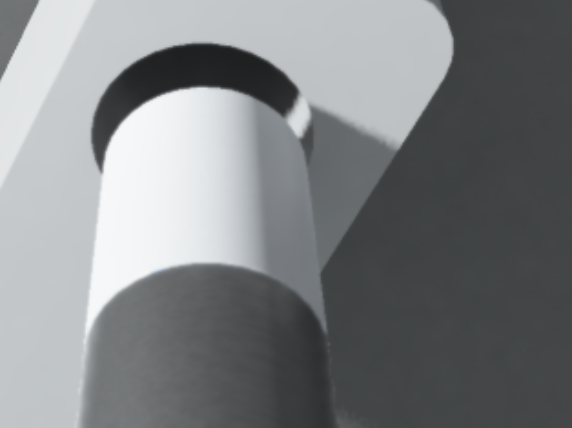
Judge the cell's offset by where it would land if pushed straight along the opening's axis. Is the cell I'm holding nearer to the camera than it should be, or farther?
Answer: It's farther than it should be.
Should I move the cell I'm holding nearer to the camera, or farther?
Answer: I should move it nearer.
